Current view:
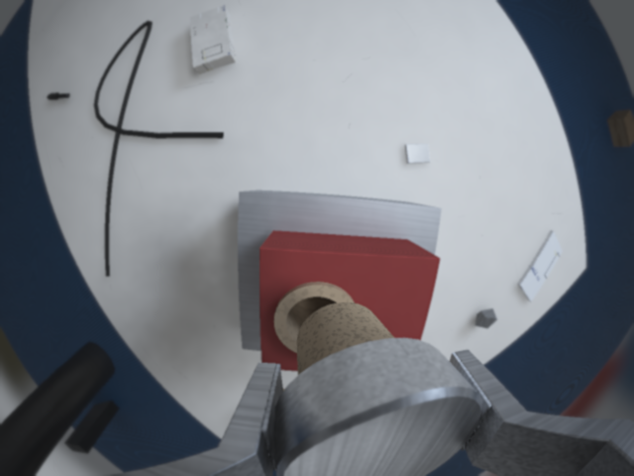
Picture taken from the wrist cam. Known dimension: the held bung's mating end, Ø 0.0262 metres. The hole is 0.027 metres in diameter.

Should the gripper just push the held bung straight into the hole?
No. Swing the held bung's rear end 6° left, pivoting on its tip. Shift the held bung 7 mm left and 16 mm farther from the camera. Then push it straight in.
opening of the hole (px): [316, 323]
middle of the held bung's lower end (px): [339, 339]
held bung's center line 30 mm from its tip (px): [373, 424]
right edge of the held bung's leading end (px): [379, 330]
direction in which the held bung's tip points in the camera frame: [-0.14, -0.22, 0.97]
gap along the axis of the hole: 37 mm
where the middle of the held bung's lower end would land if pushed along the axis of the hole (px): [329, 288]
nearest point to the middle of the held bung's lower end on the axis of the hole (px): [320, 383]
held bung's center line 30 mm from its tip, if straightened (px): [356, 425]
